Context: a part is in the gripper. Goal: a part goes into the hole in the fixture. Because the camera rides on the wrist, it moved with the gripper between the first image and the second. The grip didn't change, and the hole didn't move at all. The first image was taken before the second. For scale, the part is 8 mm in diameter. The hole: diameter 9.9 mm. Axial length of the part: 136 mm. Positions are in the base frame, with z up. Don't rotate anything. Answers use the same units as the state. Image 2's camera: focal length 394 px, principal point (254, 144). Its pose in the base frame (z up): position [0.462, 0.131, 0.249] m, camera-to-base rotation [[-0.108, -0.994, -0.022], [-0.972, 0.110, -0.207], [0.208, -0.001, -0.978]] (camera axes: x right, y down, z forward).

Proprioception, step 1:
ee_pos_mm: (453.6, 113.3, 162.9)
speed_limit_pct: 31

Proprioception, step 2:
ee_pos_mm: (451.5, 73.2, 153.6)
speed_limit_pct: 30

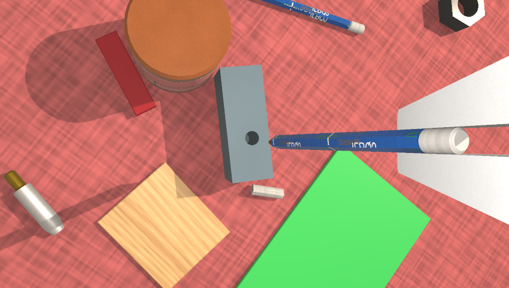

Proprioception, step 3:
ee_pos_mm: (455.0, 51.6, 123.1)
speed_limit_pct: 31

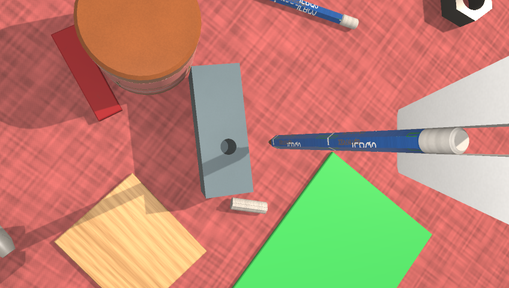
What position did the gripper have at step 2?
(451.5, 73.2, 153.6)
